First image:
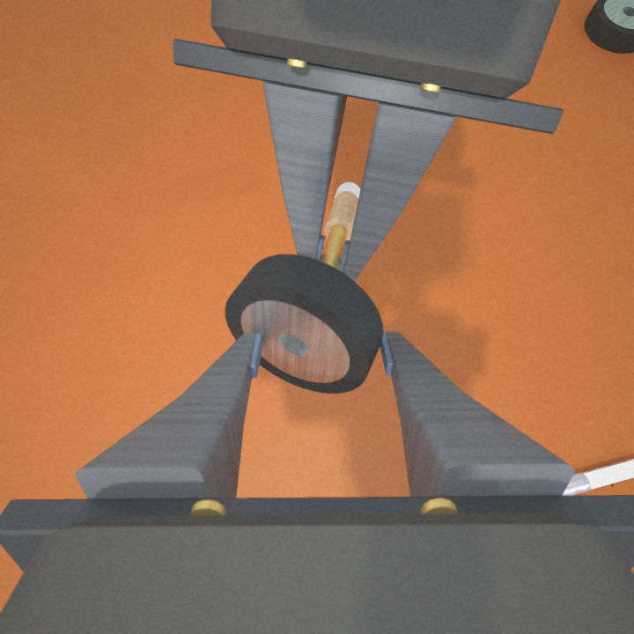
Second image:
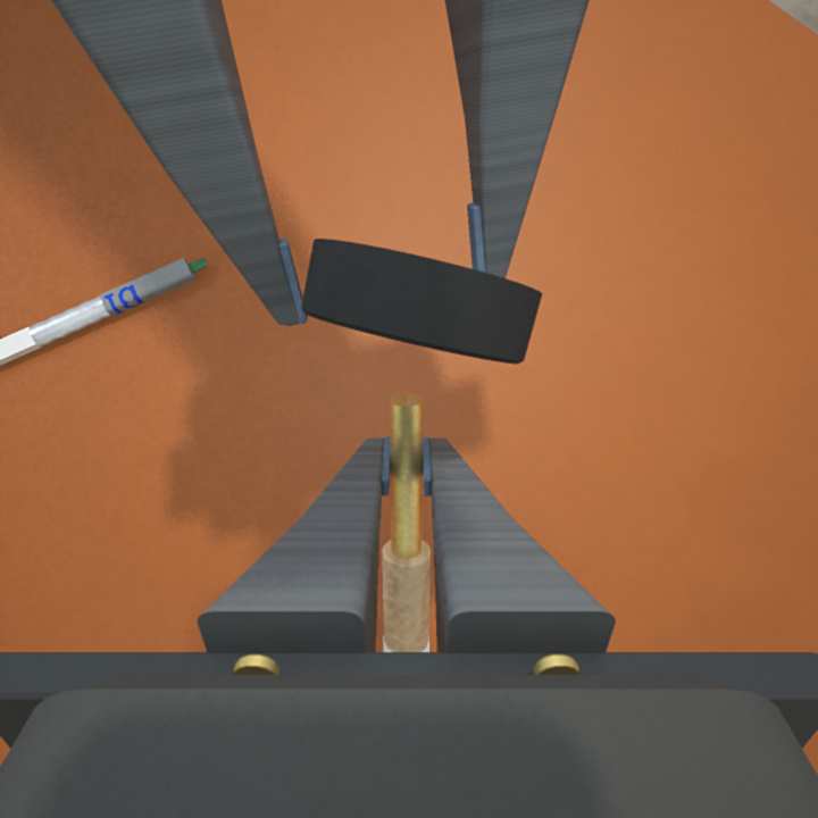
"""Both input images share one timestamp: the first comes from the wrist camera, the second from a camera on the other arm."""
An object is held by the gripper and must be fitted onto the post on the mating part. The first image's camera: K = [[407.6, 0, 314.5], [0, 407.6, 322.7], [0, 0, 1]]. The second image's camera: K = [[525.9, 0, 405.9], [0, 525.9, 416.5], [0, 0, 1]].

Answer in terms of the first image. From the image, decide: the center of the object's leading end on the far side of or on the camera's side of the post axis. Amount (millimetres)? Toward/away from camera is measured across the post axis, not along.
far side, 1 mm

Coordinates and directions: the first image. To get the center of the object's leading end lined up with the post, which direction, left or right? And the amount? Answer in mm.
right, 1 mm

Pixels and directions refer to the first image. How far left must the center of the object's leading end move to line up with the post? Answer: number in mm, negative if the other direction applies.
-1

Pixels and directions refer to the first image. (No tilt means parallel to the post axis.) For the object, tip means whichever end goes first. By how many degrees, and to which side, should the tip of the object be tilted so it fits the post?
12° to the left

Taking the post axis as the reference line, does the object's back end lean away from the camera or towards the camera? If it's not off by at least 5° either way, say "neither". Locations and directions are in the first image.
away

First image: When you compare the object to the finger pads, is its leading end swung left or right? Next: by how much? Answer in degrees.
right, 24°
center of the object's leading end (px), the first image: (312, 312)
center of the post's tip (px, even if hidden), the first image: (324, 286)
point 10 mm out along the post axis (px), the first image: (319, 304)
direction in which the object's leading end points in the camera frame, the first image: [0.41, -0.70, 0.58]
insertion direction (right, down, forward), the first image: [0.17, -0.63, 0.76]
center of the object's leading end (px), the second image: (412, 337)
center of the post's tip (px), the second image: (406, 399)
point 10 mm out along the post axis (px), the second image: (406, 353)
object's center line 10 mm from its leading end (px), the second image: (424, 286)
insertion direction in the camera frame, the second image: [0.00, 0.92, 0.40]
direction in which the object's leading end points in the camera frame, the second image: [-0.22, 0.95, 0.20]
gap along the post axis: 13 mm
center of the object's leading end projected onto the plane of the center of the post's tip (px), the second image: (412, 398)
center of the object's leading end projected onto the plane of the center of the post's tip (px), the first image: (319, 288)

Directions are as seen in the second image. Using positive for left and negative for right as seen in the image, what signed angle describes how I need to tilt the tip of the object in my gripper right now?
-13°

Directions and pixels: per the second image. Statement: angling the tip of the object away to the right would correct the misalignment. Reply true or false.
true
